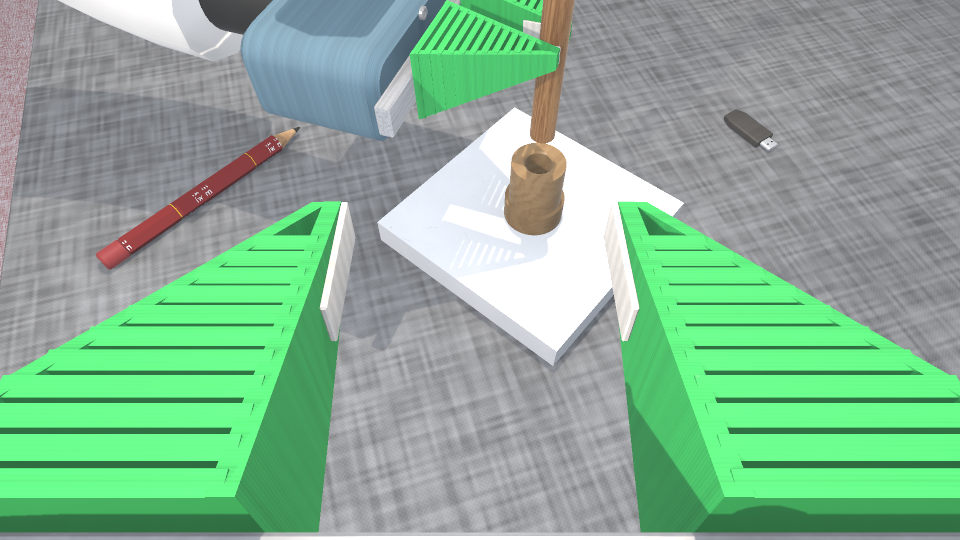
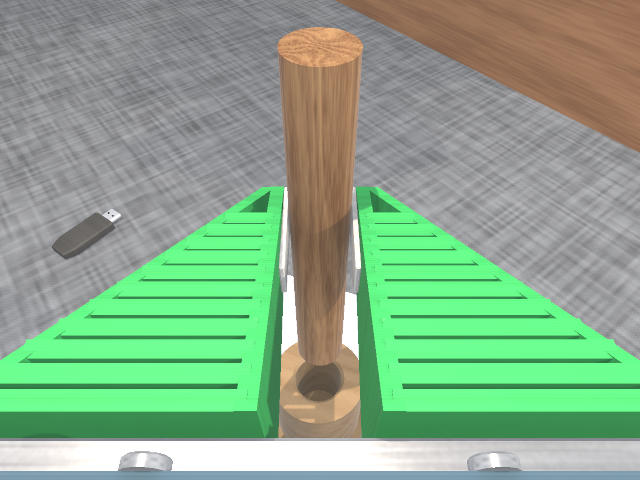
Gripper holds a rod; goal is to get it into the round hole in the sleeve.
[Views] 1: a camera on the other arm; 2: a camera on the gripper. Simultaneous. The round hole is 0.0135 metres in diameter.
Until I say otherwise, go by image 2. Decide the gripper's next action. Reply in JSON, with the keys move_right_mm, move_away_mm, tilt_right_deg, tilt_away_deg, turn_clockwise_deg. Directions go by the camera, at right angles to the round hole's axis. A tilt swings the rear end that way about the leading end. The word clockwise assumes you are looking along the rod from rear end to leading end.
{"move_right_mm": -0.5, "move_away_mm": -0.1, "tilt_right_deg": 0, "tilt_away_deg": 0, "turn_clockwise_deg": 0}
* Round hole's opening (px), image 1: [538, 162]
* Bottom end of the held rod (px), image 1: [542, 134]
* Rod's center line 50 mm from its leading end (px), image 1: [554, 38]
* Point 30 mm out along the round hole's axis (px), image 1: [544, 114]
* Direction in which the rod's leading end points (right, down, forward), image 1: [-0.01, 0.56, 0.83]
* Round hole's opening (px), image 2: [318, 377]
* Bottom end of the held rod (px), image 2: [319, 345]
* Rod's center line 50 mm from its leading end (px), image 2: [320, 207]
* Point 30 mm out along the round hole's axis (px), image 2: [318, 322]
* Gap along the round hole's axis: 18.6 mm
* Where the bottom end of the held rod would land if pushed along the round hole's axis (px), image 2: [319, 377]
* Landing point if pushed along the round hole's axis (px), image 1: [538, 163]
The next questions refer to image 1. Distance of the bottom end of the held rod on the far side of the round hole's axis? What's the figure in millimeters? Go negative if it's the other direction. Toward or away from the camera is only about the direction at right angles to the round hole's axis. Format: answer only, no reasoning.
-0.5
